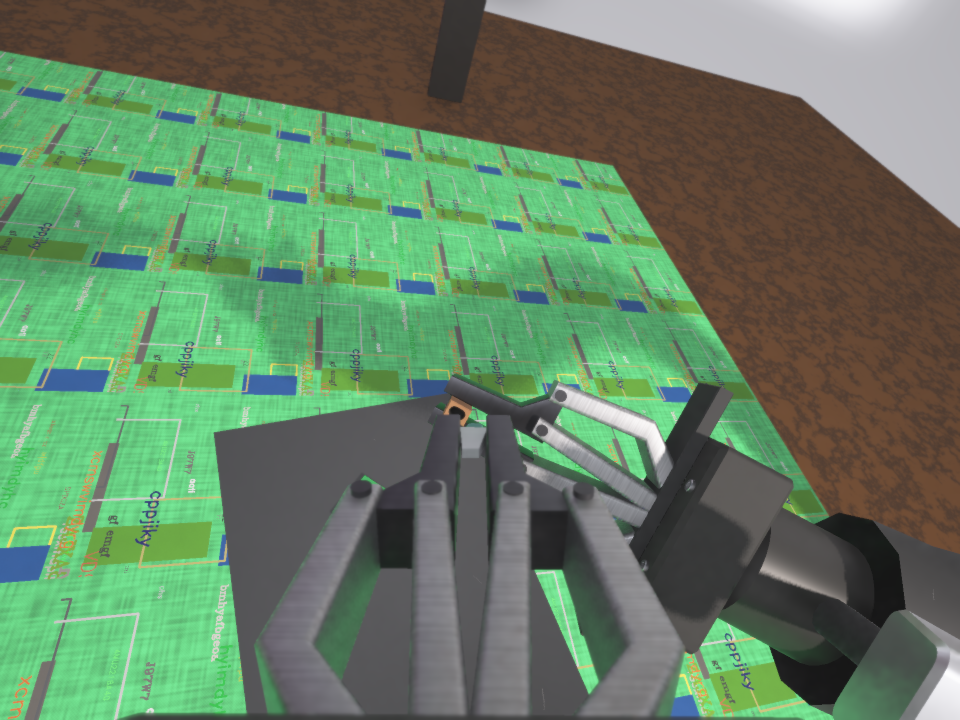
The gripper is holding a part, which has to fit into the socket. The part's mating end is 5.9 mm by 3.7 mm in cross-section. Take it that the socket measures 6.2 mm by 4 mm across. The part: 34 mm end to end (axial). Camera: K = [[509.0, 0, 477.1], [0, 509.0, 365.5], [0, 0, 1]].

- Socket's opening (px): (456, 413)
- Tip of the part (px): (474, 428)
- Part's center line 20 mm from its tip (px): (472, 441)
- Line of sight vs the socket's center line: 10°
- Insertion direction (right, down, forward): [-0.01, -0.08, 1.00]
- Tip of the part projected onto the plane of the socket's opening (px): (474, 414)
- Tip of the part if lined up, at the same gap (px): (454, 426)
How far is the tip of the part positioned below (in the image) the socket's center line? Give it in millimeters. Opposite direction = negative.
0.7
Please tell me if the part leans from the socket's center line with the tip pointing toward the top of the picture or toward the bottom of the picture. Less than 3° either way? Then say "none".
none
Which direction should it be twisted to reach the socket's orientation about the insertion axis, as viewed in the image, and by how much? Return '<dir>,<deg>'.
clockwise,28
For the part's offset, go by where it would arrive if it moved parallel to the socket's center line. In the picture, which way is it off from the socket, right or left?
right
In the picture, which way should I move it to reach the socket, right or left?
left
